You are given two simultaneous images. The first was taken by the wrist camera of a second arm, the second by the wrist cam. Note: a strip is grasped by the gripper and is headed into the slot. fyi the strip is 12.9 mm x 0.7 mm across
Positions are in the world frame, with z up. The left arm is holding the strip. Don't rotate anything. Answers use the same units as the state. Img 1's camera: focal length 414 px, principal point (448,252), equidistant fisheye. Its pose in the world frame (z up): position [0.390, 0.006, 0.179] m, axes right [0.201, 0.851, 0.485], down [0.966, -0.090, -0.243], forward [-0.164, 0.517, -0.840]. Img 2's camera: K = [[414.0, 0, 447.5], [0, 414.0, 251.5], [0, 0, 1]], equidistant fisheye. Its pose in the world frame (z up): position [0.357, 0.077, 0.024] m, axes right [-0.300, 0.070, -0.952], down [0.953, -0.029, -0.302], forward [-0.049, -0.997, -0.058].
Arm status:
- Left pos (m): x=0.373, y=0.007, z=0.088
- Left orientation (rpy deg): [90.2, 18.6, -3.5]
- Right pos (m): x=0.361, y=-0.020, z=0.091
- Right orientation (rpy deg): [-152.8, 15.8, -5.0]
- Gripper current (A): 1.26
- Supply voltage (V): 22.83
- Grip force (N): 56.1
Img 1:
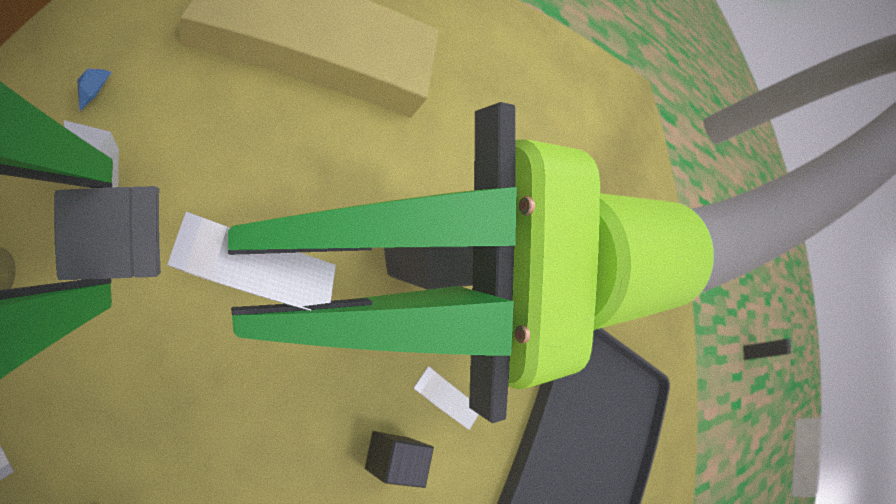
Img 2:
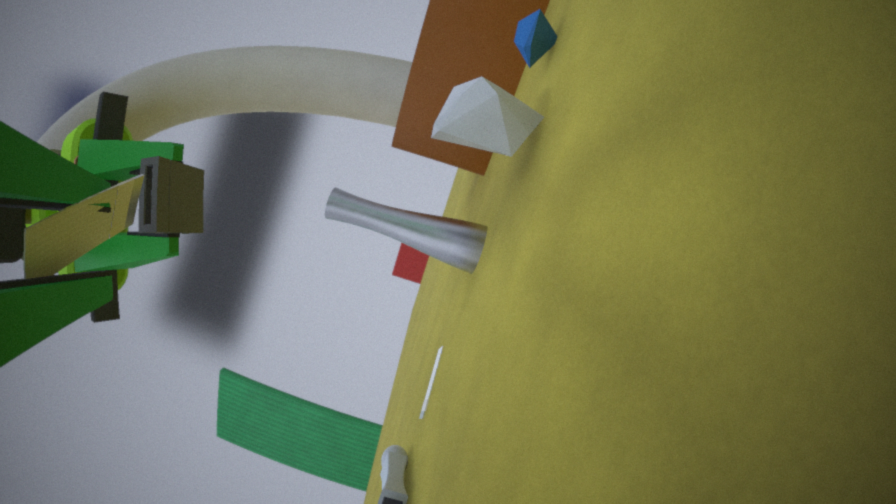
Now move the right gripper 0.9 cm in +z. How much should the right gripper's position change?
x=0.000, y=0.000, z=0.009
